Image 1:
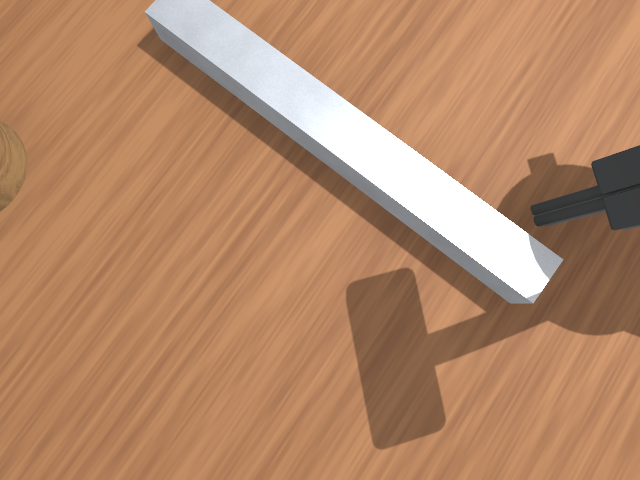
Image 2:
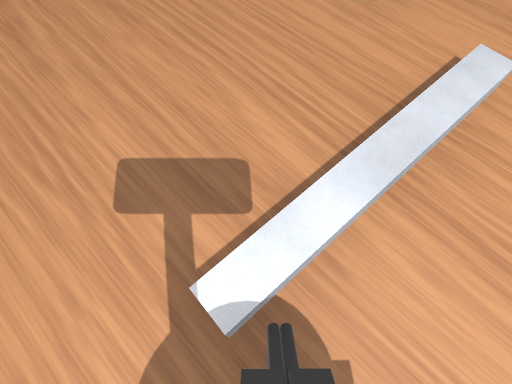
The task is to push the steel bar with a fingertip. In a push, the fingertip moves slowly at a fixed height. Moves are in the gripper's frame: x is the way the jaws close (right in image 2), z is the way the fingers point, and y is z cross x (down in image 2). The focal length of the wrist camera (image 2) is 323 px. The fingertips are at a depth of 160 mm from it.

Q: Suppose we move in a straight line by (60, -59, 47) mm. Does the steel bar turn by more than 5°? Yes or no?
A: No

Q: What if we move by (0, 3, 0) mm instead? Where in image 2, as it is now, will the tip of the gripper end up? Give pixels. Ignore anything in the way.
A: (279, 347)
